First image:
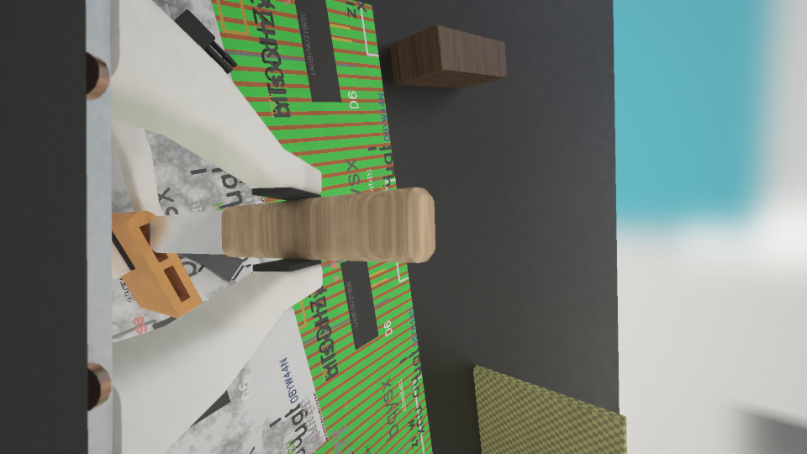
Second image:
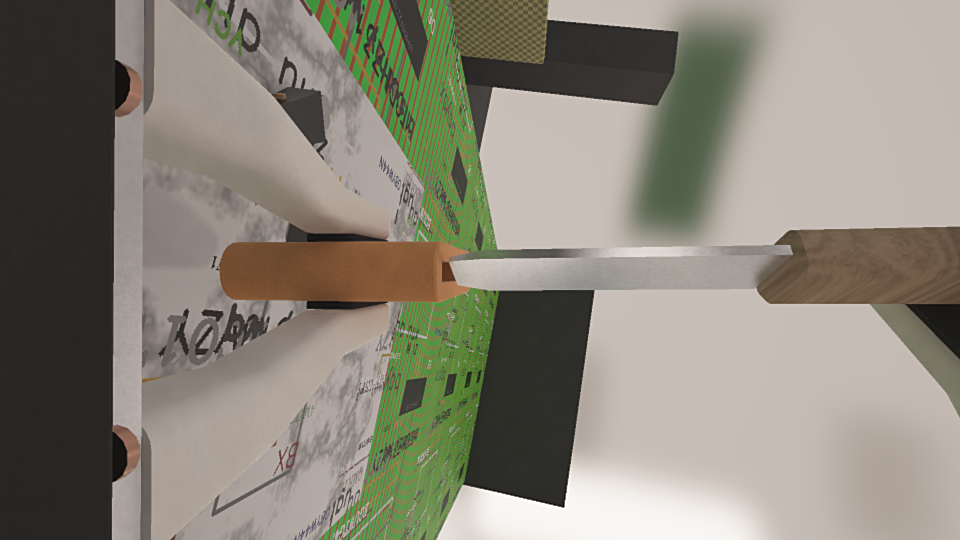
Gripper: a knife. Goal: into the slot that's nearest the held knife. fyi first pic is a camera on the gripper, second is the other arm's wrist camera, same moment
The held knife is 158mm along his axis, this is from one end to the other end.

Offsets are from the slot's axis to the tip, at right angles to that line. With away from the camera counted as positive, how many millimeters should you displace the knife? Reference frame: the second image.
5 mm
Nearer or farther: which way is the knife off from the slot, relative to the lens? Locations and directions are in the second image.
Nearer
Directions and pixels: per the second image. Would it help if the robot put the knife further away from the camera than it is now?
Yes
